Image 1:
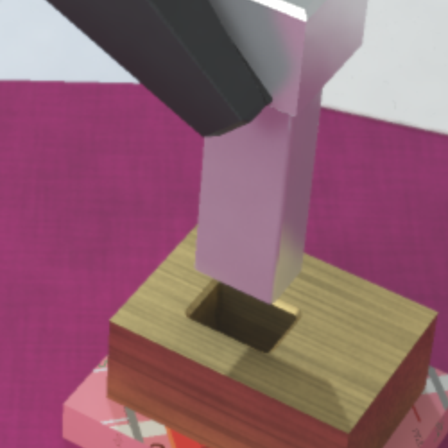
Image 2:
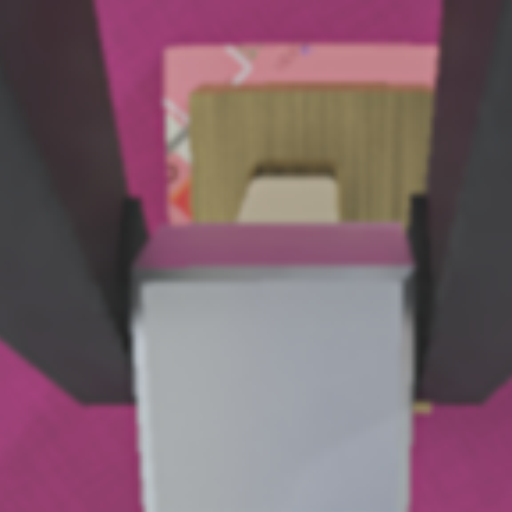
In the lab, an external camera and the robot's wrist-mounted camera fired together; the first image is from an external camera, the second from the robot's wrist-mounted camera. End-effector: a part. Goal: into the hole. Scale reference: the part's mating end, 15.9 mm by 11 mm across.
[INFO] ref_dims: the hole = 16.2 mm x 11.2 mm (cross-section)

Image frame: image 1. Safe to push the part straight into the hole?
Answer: Yes. It's lined up and straight, so push it straight in.
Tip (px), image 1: [248, 268]
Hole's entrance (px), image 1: [243, 313]
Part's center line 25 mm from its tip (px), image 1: [258, 158]
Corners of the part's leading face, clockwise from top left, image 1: [224, 232], [303, 267], [272, 305], [192, 268]
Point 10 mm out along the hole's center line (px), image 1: [247, 271]
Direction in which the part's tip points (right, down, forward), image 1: [-0.07, 0.81, 0.59]
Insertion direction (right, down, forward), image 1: [-0.07, 0.81, 0.59]
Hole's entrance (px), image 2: [295, 222]
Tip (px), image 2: [293, 237]
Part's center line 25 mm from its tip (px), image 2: [288, 281]
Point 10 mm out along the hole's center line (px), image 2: [293, 235]
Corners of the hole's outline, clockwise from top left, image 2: [254, 166], [335, 165], [335, 277], [256, 277]
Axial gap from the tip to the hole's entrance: 10.9 mm
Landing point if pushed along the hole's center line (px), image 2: [295, 222]
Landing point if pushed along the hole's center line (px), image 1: [244, 313]
